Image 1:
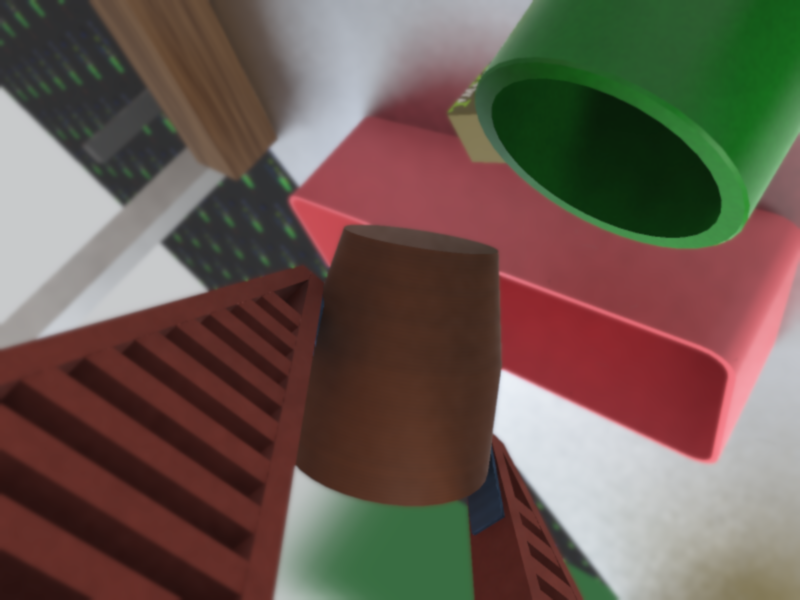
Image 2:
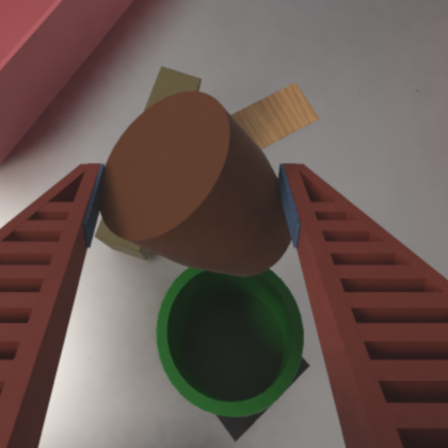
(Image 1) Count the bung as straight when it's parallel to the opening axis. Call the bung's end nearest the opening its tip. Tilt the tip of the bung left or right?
Right
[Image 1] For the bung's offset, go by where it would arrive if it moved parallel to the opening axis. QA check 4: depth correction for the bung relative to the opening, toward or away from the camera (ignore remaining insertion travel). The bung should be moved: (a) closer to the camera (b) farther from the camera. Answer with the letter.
a
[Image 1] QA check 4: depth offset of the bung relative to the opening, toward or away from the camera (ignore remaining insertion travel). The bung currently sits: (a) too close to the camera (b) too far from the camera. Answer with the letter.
b
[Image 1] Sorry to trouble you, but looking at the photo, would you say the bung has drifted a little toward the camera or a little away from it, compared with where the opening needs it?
away
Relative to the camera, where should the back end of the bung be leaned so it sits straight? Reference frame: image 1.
Toward the camera
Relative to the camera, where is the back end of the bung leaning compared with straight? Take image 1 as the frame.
Away from the camera
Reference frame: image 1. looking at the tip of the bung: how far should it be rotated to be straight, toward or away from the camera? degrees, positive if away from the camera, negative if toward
+22°
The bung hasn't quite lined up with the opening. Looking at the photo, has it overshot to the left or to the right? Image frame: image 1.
It has overshot to the left.
